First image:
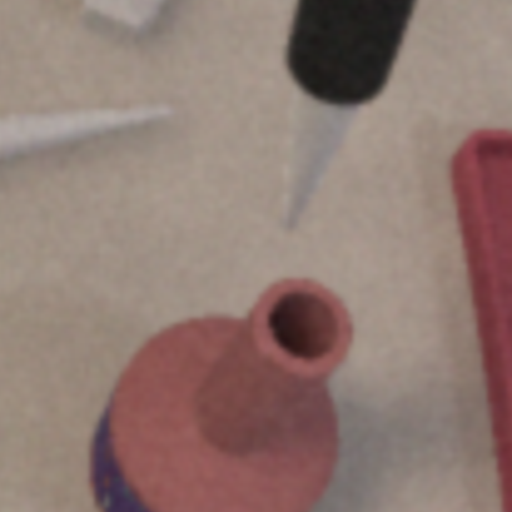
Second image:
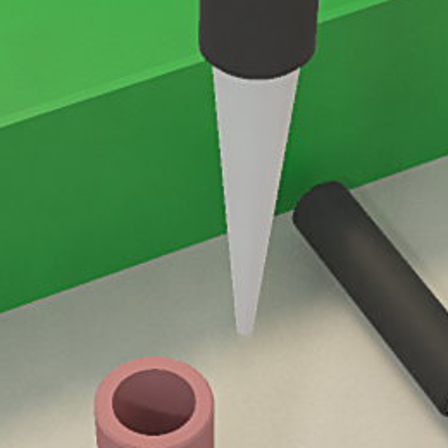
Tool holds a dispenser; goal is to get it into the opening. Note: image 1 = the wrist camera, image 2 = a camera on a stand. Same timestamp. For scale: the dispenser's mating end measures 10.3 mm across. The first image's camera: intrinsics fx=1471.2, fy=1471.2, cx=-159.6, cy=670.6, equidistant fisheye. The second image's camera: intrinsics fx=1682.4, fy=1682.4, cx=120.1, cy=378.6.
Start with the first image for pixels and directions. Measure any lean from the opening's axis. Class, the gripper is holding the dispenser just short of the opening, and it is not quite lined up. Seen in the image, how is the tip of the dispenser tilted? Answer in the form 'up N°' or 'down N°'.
down 3°

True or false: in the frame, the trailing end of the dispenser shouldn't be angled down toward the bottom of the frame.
False

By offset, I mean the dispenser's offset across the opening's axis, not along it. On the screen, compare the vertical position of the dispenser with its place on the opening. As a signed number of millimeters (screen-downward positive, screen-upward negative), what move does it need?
+13.3 mm

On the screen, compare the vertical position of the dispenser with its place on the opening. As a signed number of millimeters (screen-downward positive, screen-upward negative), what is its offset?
-13.3 mm

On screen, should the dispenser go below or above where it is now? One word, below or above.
below

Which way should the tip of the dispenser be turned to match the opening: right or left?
Left

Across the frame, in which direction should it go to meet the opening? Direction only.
right
